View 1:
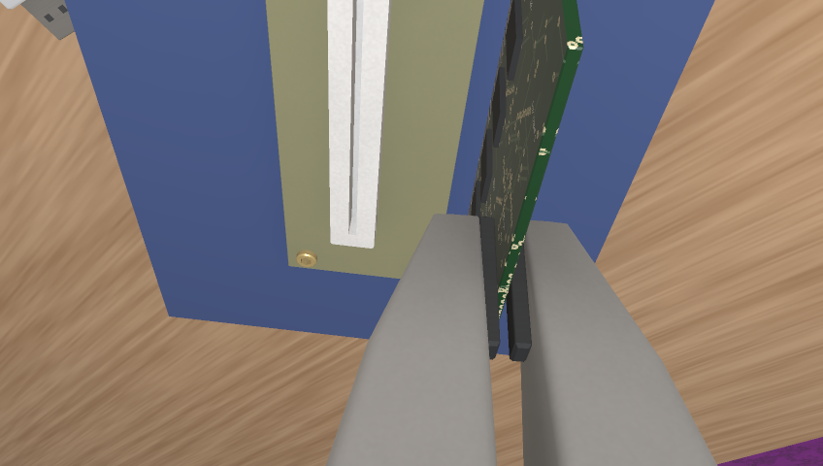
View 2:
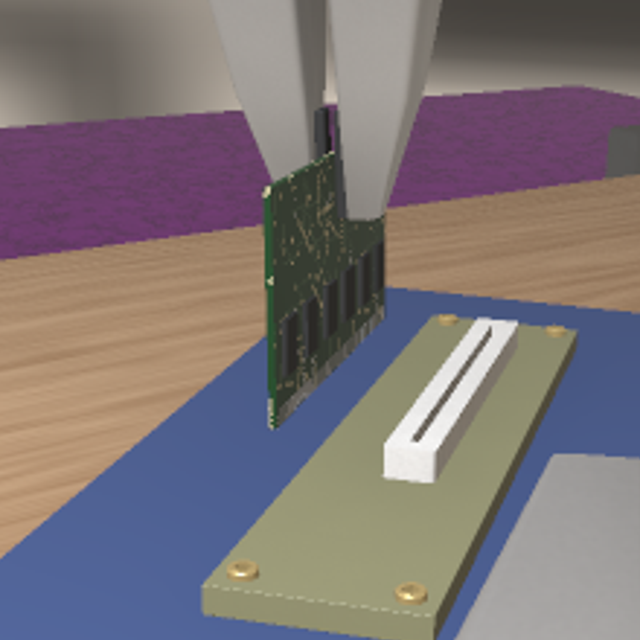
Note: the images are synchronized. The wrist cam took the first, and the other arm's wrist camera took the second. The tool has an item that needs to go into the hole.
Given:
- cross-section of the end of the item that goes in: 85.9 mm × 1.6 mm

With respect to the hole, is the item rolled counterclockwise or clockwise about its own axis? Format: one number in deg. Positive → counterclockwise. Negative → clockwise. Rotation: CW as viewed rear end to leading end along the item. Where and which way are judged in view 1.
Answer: 1
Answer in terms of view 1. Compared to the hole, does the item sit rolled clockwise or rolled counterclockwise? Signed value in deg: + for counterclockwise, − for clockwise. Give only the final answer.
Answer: 1
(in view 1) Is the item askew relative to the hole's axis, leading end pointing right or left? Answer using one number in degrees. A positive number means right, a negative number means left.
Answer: -1
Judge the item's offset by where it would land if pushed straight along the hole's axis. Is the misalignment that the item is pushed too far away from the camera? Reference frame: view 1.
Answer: No
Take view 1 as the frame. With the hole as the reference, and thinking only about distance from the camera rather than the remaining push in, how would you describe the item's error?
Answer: Closer to the camera than the target
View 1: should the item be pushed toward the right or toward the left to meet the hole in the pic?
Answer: toward the left
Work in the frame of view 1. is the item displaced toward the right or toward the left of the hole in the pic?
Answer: toward the right
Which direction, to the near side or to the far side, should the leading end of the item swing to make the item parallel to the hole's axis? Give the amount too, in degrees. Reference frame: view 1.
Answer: 1° to the far side
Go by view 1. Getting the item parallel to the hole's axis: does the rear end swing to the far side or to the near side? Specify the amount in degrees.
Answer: 1° to the near side
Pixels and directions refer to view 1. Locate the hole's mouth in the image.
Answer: (355, 99)
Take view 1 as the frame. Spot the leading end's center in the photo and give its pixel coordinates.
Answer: (498, 81)
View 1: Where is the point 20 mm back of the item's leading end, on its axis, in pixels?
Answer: (500, 154)
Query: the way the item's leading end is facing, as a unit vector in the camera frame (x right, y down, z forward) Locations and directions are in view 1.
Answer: [0.07, -0.77, 0.64]
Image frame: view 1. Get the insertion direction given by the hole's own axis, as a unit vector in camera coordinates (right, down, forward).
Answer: [0.08, -0.75, 0.65]
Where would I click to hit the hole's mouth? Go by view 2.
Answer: (459, 376)
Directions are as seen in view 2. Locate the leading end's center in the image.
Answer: (334, 367)
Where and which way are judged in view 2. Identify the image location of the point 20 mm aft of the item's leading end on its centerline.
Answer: (333, 282)
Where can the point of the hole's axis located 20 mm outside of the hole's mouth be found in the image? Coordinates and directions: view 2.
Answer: (462, 294)
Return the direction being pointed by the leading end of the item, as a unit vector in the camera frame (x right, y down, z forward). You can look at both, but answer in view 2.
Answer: [-0.04, 0.92, 0.38]
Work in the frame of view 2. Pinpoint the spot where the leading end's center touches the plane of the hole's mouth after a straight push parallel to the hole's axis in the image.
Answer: (334, 377)
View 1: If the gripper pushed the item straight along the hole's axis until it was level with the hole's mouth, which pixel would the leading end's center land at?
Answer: (498, 73)
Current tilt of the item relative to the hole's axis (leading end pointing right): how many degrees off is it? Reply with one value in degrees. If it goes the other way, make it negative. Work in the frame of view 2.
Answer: 1
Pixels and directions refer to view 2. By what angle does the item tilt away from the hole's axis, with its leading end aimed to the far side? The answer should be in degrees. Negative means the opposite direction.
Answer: -1
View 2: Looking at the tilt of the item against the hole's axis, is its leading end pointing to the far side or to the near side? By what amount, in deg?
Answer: 1° to the near side
